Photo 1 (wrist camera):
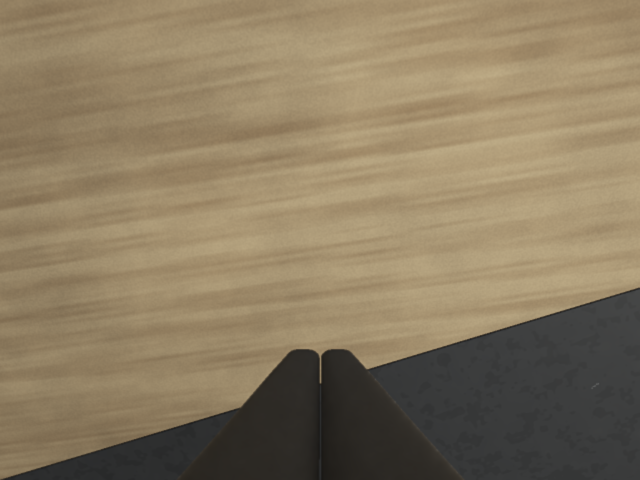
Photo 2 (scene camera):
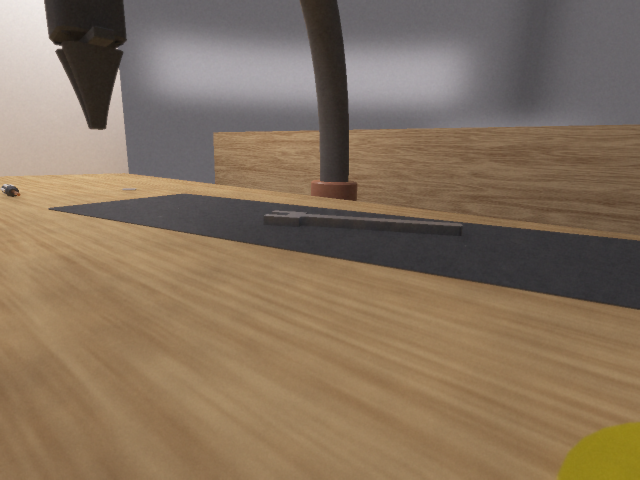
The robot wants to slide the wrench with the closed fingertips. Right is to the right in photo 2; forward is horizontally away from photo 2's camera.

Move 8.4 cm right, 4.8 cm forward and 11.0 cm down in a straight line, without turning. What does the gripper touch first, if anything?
The table
